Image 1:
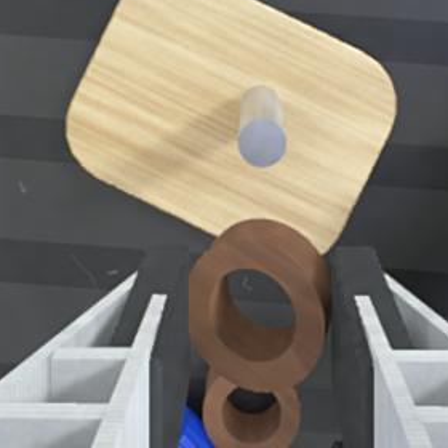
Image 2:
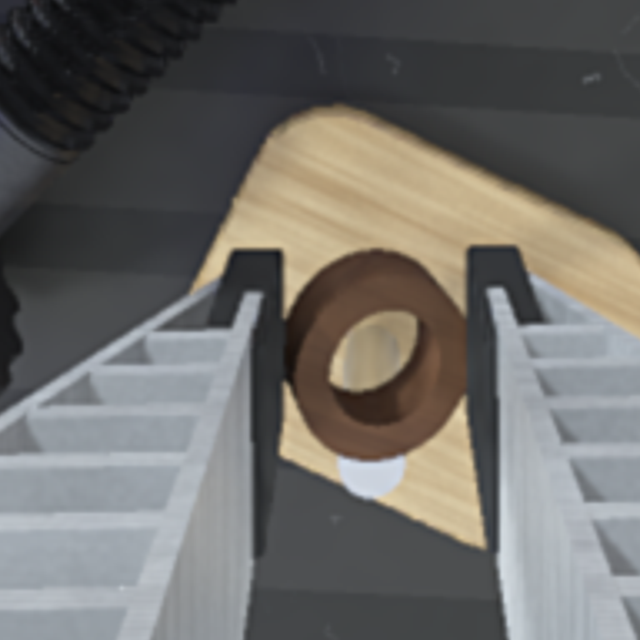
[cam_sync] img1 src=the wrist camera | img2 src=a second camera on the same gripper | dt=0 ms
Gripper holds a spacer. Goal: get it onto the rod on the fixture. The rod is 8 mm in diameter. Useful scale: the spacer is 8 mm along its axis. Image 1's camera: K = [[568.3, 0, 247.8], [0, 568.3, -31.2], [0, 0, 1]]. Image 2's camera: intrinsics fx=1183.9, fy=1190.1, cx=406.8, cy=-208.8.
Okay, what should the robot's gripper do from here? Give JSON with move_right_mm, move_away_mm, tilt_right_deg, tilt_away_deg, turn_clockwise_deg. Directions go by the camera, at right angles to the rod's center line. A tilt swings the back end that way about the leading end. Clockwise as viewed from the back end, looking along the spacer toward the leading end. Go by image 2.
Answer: {"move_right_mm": 0.8, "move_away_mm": 19.0, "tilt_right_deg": -17, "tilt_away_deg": -1, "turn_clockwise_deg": 0}
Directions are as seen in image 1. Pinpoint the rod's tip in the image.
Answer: (262, 143)
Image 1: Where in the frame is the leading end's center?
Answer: (267, 286)
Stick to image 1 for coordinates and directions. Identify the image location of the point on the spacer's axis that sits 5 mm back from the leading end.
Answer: (257, 303)
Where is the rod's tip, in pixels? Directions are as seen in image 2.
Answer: (371, 464)
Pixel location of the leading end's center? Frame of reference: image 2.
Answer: (365, 335)
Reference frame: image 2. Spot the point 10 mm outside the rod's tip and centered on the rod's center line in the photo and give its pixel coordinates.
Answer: (371, 514)
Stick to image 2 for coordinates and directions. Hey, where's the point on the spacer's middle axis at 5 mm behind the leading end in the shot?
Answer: (378, 356)
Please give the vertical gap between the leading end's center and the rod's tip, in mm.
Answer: 8
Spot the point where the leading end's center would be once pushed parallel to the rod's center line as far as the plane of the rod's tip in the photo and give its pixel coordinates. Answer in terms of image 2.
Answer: (366, 306)
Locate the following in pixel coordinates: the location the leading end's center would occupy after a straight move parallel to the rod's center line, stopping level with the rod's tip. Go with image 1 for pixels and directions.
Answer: (266, 260)
